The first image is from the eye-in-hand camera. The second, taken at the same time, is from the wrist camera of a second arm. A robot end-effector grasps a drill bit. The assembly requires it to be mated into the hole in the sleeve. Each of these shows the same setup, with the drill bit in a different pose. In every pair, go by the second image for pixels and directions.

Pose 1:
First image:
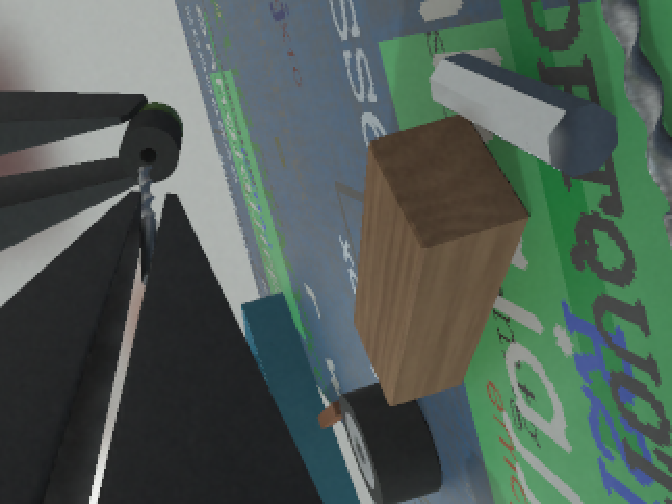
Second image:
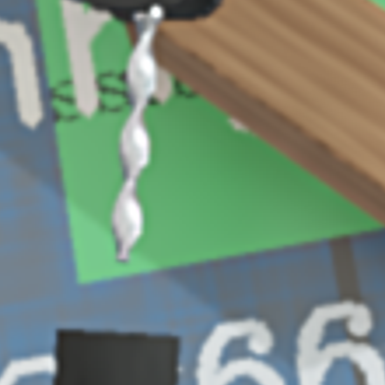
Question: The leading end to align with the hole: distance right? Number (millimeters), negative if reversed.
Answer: 0.0

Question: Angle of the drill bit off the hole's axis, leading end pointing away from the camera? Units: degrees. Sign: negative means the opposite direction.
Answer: -6.4

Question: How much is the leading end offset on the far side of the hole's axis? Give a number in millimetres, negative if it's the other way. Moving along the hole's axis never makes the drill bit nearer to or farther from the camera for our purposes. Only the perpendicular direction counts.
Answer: 0.0

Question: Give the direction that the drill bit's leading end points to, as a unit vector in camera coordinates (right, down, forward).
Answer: [-0.10, 0.99, -0.06]

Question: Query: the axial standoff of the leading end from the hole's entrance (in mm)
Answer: 9.4 mm

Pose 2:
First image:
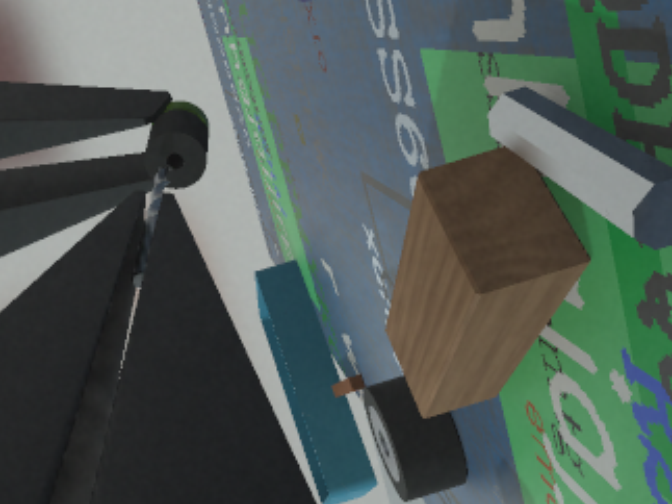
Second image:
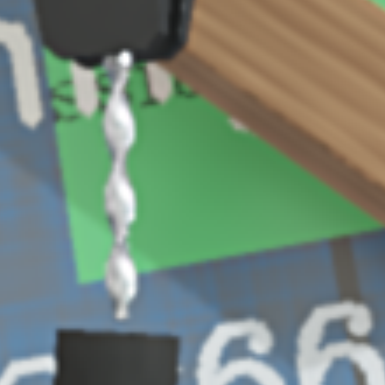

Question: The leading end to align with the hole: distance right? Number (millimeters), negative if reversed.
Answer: -0.2

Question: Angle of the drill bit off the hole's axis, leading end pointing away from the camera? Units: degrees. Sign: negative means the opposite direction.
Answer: -1.9

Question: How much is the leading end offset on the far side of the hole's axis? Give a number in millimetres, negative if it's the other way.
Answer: -3.0

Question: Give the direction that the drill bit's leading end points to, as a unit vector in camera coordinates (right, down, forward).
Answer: [0.01, 1.00, 0.02]

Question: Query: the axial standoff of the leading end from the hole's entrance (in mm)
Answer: 1.8 mm

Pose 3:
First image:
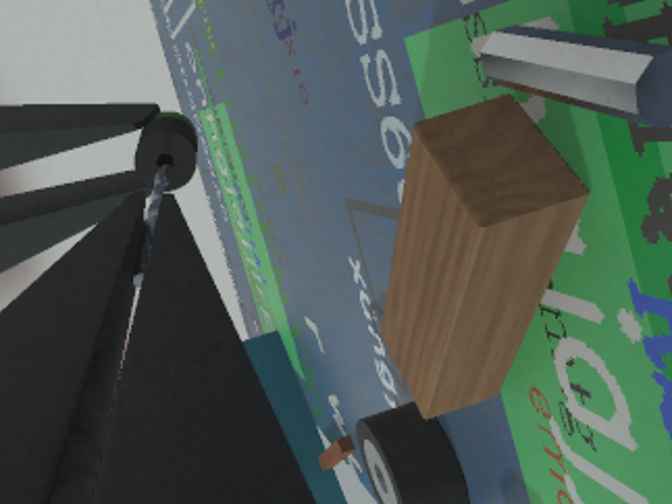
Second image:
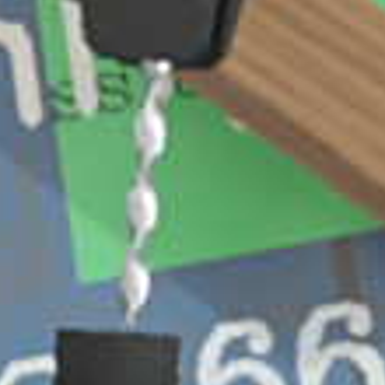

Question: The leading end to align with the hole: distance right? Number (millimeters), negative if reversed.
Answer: -1.3

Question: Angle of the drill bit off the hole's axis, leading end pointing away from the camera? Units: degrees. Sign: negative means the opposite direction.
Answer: 3.3

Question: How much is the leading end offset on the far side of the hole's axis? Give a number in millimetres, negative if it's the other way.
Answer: -0.8

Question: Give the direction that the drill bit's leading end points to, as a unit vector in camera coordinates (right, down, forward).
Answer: [-0.11, 0.99, 0.11]

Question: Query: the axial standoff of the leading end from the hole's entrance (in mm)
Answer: 1.3 mm

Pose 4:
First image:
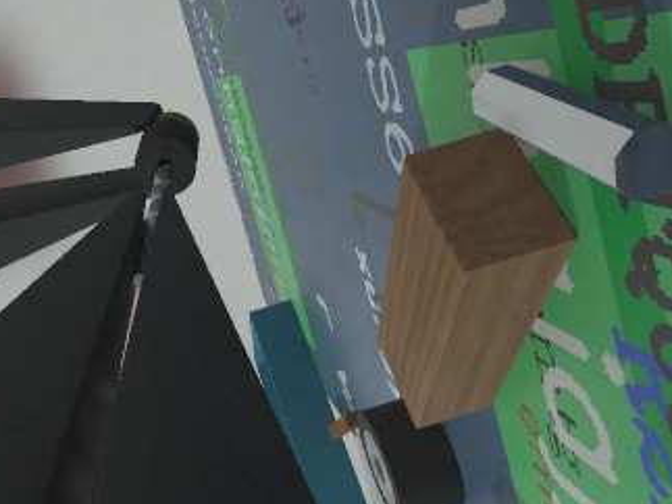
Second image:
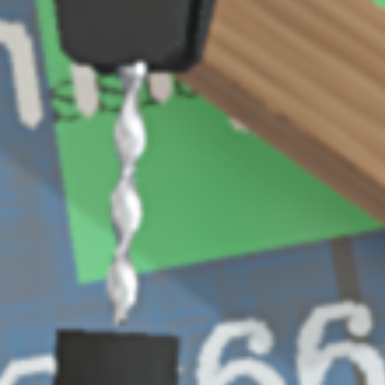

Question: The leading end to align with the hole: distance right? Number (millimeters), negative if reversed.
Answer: 0.0

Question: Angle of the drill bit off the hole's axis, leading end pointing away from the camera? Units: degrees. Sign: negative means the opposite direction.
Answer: 0.0

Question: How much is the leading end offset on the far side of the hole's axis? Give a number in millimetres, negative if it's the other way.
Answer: 0.0

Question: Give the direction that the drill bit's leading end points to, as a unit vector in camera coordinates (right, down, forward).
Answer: [-0.06, 1.00, 0.05]

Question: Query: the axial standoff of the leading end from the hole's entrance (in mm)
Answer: 1.0 mm

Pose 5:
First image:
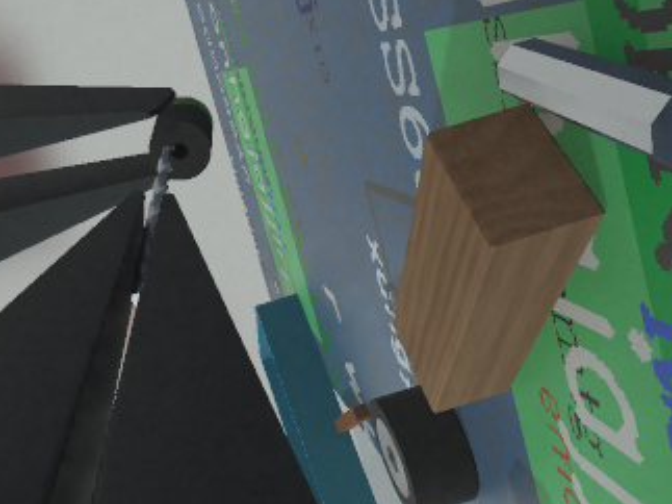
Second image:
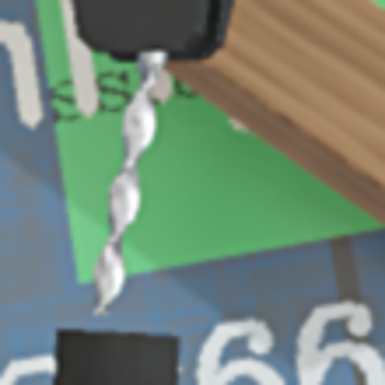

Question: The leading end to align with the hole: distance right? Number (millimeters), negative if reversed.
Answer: 2.5

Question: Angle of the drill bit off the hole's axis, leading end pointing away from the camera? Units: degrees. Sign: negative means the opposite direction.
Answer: 5.8

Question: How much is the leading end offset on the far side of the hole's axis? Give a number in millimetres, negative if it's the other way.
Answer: -1.8

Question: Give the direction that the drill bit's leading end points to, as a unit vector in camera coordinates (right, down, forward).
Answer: [-0.21, 0.97, 0.14]

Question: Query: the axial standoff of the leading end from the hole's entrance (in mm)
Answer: 2.3 mm
